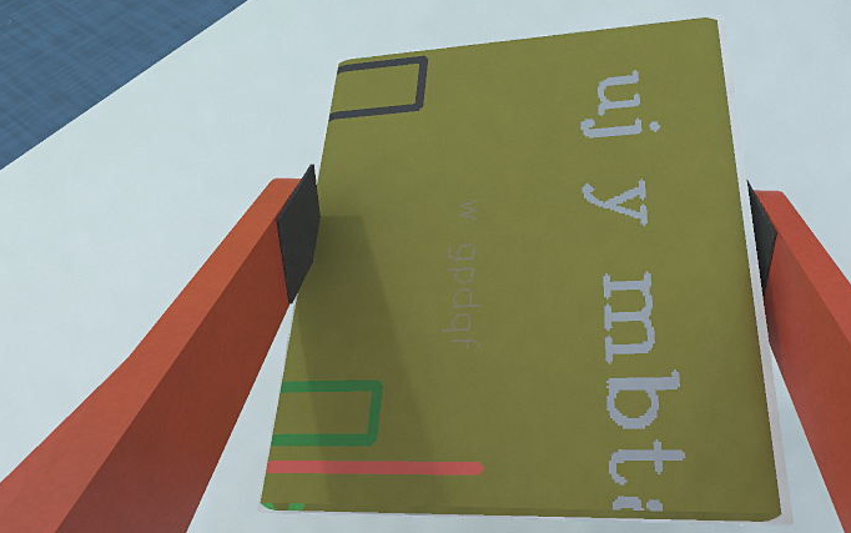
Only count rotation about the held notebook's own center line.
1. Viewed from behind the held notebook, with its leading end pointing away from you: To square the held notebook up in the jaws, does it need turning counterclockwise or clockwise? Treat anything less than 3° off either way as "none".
Clockwise
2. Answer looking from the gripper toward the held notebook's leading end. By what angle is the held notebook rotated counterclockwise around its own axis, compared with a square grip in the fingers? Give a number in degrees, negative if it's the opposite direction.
+13
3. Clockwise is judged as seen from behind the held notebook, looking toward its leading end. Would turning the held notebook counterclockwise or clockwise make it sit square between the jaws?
Clockwise
